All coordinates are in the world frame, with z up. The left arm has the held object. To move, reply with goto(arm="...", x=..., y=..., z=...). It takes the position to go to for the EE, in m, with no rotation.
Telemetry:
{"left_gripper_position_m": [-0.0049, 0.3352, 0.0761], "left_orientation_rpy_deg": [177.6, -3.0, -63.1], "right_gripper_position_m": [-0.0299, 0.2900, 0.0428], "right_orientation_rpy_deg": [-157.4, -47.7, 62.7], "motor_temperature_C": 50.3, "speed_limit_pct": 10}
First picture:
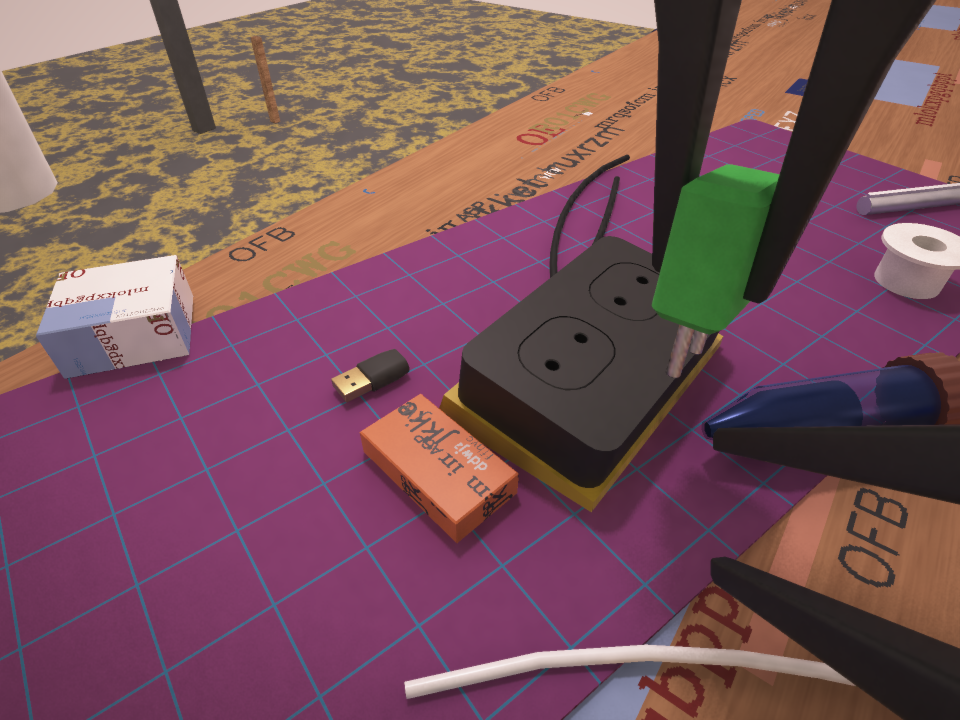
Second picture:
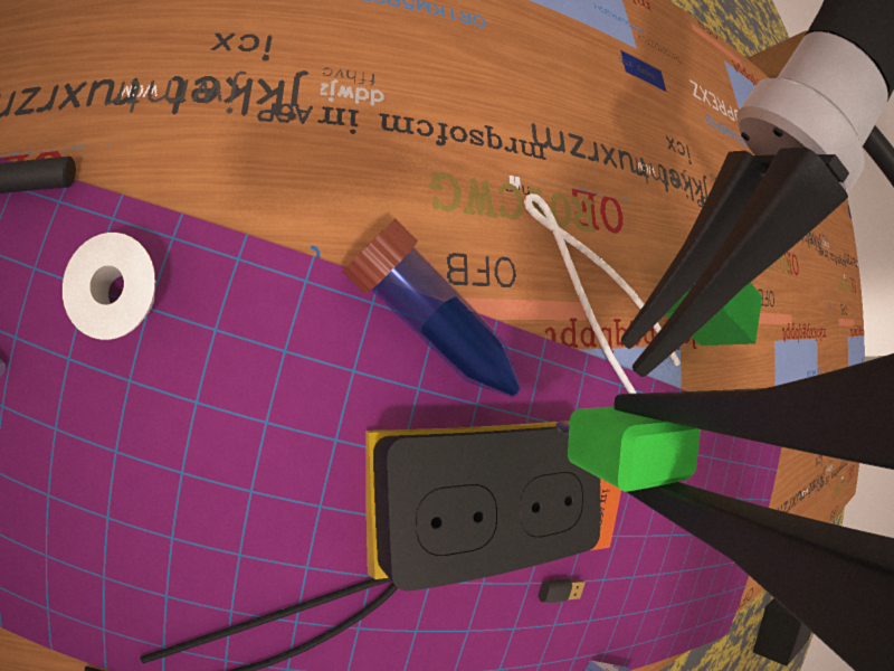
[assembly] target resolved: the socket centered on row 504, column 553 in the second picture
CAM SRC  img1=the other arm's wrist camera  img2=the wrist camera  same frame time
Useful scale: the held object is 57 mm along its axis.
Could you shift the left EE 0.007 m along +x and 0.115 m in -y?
goto(arm="left", x=0.0021, y=0.2202, z=0.0761)

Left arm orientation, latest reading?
[177.6, -3.0, -63.1]
